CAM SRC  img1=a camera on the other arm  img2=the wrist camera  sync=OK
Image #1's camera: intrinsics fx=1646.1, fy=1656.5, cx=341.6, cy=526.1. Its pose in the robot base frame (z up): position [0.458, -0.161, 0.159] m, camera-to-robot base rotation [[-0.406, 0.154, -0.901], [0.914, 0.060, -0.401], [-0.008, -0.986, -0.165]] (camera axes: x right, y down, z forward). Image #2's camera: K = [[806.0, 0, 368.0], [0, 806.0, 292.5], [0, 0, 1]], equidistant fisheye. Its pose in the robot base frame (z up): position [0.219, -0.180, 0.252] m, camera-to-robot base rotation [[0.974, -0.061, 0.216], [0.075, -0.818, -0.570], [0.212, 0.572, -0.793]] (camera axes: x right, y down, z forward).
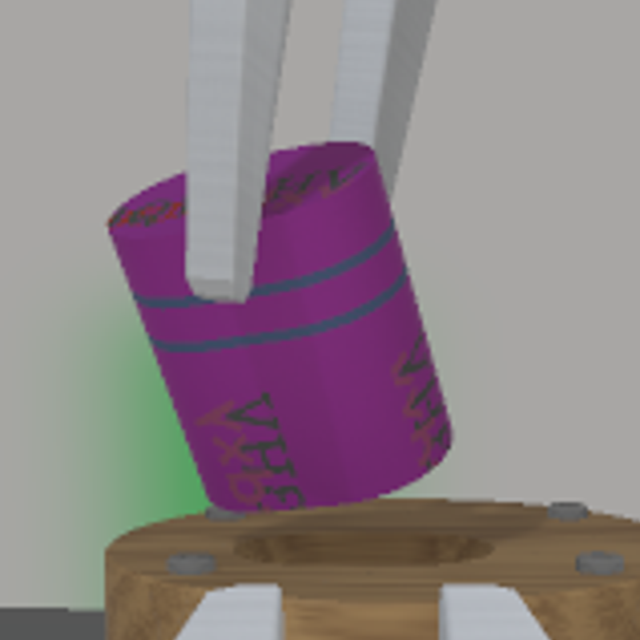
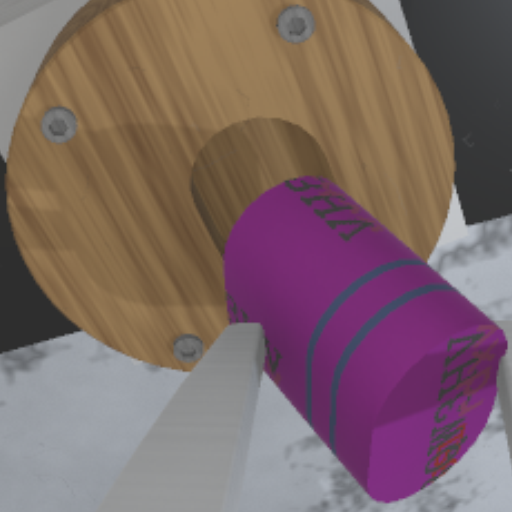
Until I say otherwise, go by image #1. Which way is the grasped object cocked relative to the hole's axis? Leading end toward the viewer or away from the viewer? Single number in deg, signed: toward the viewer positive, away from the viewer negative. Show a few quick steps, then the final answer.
If it were straight, the grasped object would be seen about 83° from end-on
It's seen about 63° from end-on
Its back end leans 83 - 63 = 20° toward the viewer, so its leading end points away from the viewer
Final answer: -20
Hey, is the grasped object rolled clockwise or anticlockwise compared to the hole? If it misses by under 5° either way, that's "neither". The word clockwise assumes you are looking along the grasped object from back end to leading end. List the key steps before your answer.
Across its leading end, its midline runs from [212, 472] to [449, 447]
Matched to the hole, that would run from [204, 492] to [452, 427]
So it's rolled about 17° clockwise
Final answer: clockwise
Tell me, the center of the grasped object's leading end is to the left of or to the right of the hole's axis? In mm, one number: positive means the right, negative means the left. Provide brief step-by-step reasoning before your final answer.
Leading end at [327, 460], hole at [363, 548]
Gap along the axis ≈ 13.1 mm
Pushed straight in, it lands at [328, 547]
Its miss has a component of 35.4 px to the left
Scale that way ≈ 6.68 px/mm
Offset = 35.4 / 6.68 = 5.3 mm
Final answer: -5.3
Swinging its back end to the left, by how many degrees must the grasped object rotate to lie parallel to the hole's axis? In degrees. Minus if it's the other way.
-15
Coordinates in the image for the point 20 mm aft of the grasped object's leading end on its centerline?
[288, 340]
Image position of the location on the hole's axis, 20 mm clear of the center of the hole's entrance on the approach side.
[362, 414]
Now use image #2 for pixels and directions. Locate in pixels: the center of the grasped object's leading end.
[288, 266]
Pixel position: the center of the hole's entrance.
[272, 207]
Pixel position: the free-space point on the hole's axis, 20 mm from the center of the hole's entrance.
[284, 263]
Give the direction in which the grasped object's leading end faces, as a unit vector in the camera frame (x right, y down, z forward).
[-0.59, -0.57, 0.56]
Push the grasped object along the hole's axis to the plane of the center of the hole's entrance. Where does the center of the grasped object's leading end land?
[279, 230]
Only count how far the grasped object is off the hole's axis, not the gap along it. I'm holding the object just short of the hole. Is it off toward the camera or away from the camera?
It's off away from the camera.
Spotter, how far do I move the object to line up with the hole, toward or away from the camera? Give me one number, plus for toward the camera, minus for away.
+5.3 mm
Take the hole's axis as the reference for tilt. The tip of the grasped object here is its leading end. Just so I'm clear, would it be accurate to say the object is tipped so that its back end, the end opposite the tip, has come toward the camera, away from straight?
No
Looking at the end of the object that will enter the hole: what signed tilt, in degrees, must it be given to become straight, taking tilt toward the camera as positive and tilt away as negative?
-12°
